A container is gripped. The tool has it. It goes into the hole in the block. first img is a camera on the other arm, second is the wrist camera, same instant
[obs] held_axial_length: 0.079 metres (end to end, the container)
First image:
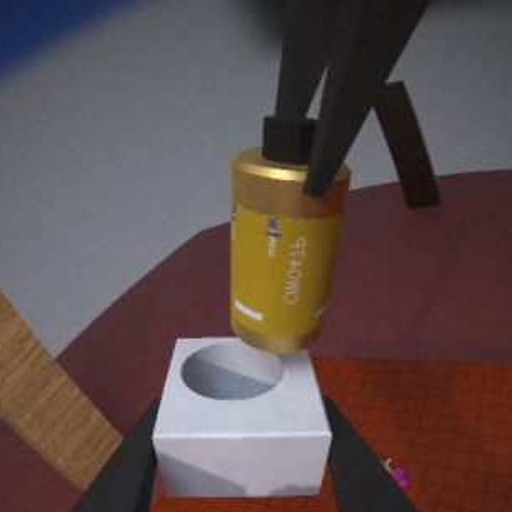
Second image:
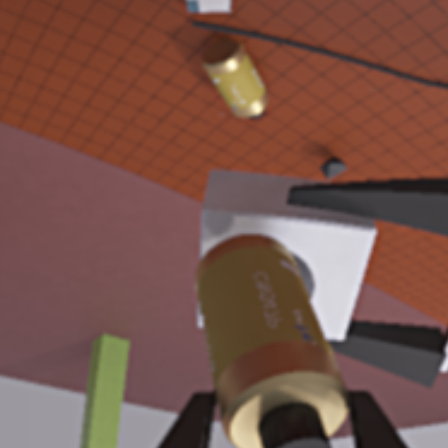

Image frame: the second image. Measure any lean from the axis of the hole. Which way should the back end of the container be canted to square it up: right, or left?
It should be canted left.
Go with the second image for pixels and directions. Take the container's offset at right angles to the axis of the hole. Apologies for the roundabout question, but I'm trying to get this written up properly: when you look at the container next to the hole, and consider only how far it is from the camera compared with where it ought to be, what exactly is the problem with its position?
It's too close to the camera
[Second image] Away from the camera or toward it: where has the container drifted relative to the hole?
Toward it
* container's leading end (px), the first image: [276, 325]
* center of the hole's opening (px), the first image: [232, 368]
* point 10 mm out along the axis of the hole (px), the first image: [231, 346]
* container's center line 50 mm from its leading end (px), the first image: [287, 207]
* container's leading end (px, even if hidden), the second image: [244, 272]
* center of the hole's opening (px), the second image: [263, 287]
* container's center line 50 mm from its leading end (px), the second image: [275, 376]
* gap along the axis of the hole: 14.4 mm
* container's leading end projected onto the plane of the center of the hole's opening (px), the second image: [246, 248]
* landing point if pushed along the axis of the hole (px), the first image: [274, 356]
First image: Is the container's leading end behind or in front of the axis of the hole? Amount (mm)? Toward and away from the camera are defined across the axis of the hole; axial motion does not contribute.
behind, 9.2 mm
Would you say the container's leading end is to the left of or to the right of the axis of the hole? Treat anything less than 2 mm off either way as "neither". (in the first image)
right
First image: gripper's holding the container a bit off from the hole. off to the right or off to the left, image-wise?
to the right
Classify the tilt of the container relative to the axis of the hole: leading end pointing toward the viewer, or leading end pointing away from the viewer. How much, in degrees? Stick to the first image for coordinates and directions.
away, 12°
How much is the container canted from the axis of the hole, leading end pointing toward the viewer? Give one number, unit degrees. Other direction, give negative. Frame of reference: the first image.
-12
